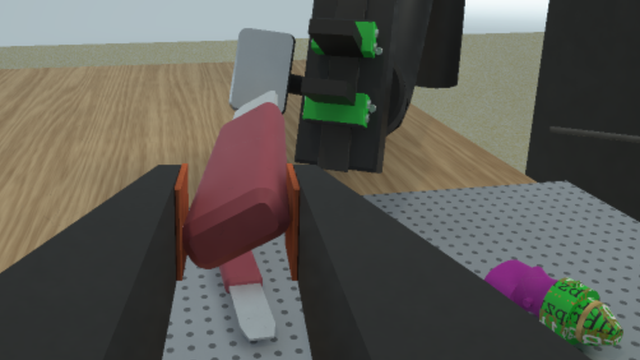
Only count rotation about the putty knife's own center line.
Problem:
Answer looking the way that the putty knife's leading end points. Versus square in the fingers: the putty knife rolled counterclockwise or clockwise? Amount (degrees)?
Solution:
counterclockwise, 30°

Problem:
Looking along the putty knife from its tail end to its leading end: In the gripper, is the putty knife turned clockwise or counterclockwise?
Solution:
counterclockwise

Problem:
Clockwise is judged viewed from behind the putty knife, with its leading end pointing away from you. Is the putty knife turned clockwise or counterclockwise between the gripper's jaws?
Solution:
counterclockwise
